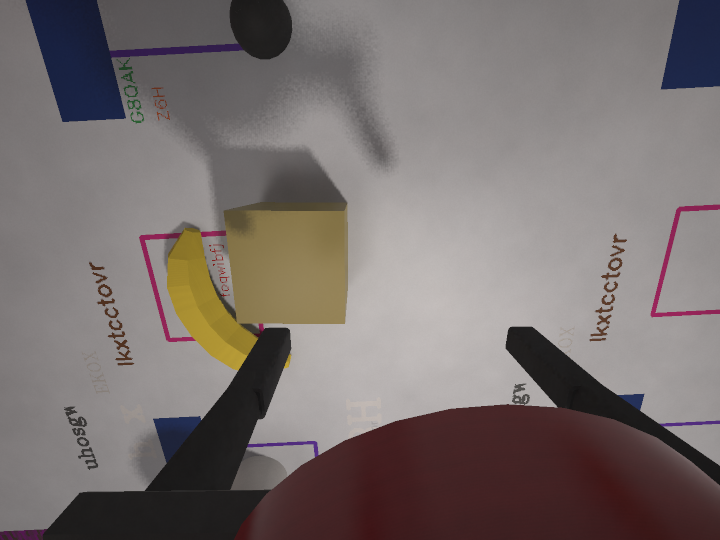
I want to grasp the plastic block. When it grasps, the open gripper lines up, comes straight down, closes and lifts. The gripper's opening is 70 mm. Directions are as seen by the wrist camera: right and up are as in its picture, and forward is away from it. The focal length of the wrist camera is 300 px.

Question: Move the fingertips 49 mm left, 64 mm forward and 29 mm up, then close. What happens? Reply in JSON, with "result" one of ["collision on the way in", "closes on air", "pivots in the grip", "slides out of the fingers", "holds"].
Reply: {"result": "holds"}

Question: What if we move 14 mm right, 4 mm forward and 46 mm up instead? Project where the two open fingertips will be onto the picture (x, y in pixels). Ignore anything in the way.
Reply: (333, 199) and (540, 199)

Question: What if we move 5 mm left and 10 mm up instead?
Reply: (276, 307) and (491, 306)

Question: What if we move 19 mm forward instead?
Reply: (302, 327) and (482, 327)

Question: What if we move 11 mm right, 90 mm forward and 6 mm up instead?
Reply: (342, 295) and (454, 295)

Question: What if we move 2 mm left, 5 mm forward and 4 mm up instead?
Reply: (289, 324) and (493, 323)

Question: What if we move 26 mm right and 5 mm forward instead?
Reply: (372, 335) and (575, 334)
